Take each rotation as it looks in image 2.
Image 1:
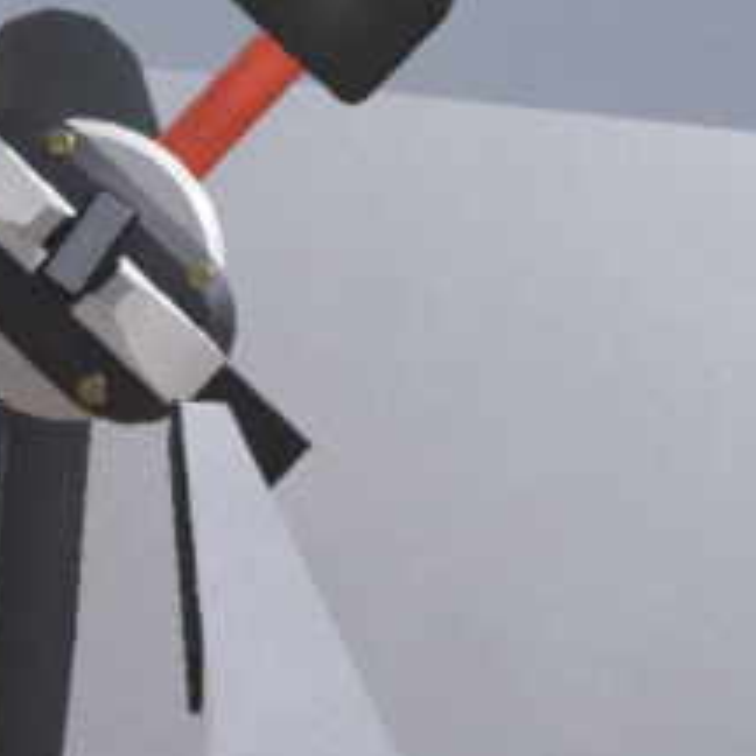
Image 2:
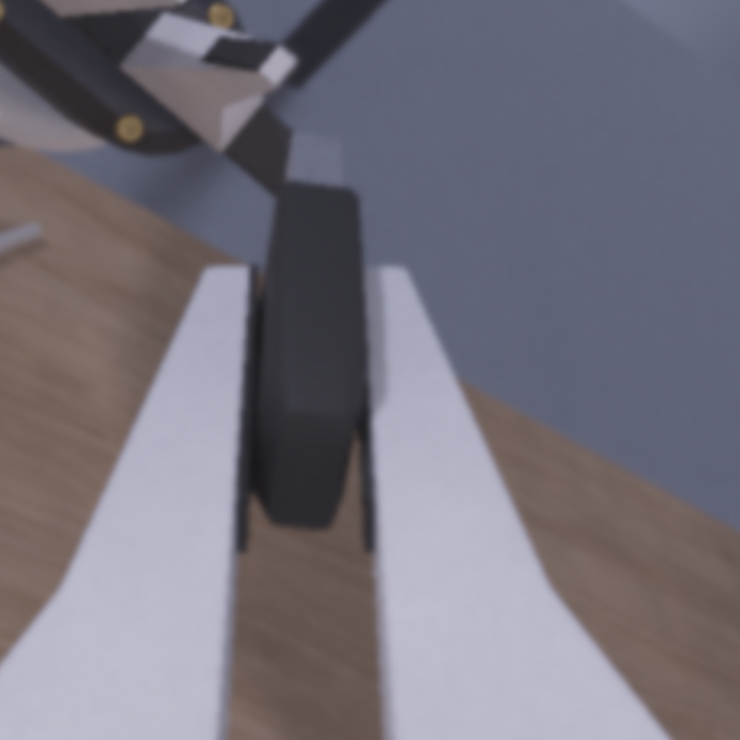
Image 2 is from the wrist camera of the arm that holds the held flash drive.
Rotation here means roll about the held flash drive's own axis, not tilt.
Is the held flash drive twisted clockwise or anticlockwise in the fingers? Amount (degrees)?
clockwise, 8.4°

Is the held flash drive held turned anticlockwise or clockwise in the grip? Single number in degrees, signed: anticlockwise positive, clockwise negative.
-8.4

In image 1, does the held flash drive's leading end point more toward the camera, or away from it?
toward
